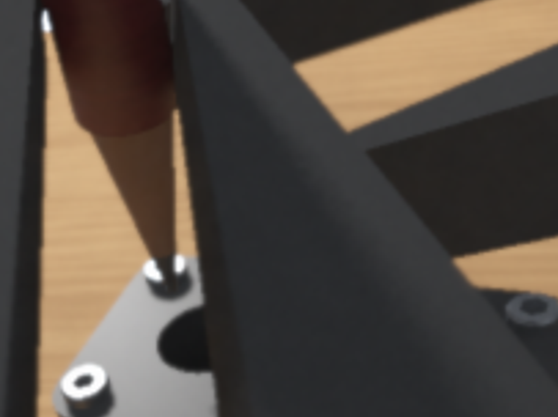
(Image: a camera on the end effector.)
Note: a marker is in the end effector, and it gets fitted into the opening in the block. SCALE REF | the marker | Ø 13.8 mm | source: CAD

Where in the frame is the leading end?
(172,289)

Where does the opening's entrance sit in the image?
(209,336)

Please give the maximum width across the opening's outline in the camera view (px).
109 px

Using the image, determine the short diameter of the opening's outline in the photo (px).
69 px

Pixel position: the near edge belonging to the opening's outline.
(219,371)

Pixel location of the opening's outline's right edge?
(262,322)

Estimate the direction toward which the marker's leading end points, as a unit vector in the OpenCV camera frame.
[0.22, 0.78, 0.58]

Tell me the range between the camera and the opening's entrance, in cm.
17.7 cm

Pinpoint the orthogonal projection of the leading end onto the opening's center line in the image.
(196,287)

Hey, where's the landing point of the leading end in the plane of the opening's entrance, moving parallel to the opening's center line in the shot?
(185,338)

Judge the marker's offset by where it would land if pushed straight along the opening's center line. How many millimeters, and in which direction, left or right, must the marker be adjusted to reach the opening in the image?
3.3 mm, right

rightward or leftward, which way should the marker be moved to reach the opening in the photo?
rightward

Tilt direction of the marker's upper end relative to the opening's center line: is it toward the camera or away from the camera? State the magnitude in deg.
Toward, 8°

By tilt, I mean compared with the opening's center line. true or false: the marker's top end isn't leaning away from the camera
true

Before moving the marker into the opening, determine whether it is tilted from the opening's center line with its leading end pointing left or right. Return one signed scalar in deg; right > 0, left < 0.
-2
